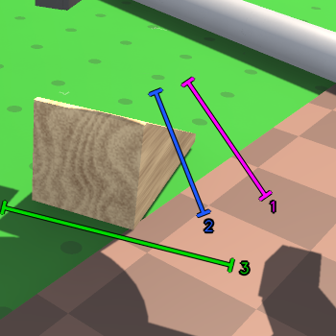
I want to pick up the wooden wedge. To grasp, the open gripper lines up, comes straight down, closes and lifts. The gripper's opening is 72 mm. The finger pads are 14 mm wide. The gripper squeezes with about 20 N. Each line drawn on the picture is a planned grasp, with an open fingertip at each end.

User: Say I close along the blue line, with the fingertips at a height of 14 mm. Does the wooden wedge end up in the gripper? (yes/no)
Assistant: no
